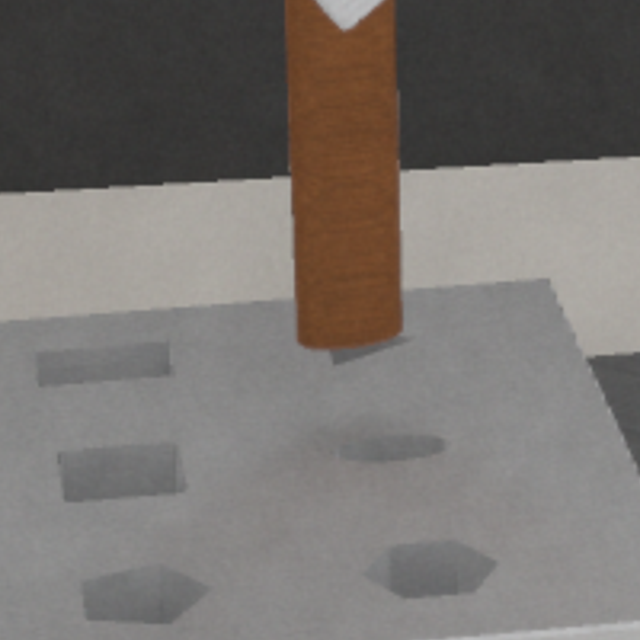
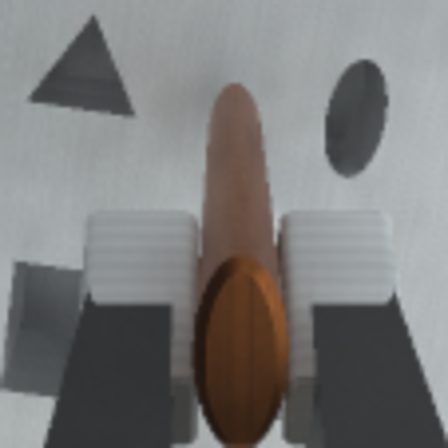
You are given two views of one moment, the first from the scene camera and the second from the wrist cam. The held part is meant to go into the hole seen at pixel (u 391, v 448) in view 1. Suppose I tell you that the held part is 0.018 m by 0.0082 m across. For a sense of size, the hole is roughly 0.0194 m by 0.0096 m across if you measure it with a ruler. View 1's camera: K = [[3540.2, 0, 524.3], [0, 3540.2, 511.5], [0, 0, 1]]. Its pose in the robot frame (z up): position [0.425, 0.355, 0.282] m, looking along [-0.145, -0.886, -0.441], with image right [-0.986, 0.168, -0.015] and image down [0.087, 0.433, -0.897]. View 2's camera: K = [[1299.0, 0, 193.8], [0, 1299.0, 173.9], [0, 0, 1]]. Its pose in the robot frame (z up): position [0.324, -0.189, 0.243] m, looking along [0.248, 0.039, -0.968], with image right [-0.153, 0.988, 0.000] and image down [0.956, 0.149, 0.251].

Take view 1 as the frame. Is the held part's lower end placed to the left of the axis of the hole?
yes
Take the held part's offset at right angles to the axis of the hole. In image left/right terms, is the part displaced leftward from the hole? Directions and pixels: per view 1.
Yes
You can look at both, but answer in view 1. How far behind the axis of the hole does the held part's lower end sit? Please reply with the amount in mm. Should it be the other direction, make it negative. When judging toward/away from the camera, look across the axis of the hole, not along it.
19
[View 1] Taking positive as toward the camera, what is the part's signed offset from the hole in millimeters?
-19 mm
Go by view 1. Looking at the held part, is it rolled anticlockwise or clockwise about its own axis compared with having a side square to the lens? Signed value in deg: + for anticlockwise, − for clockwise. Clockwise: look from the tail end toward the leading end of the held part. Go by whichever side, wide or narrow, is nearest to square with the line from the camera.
15.3
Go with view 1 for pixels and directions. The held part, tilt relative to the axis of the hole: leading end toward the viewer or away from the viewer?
toward
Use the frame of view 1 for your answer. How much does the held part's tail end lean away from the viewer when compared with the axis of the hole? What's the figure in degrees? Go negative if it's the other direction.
1.6
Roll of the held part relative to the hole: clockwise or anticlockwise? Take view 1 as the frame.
anticlockwise
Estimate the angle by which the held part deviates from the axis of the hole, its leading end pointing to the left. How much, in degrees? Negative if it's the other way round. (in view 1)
0.5
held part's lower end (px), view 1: (350, 341)
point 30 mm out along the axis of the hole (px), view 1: (385, 275)
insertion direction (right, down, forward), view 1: [0.01, 0.90, 0.44]
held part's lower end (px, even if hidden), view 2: (234, 140)
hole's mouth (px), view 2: (355, 119)
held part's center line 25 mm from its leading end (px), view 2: (236, 180)
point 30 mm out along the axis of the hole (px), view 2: (382, 165)
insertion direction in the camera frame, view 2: [0.00, -0.25, 0.97]
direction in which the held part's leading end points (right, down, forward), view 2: [0.02, -0.24, 0.97]
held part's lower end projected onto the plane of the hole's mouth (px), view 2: (232, 124)
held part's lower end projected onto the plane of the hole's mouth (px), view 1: (352, 402)
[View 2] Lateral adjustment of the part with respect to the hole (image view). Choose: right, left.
Right
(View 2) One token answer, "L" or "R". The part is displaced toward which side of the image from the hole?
L
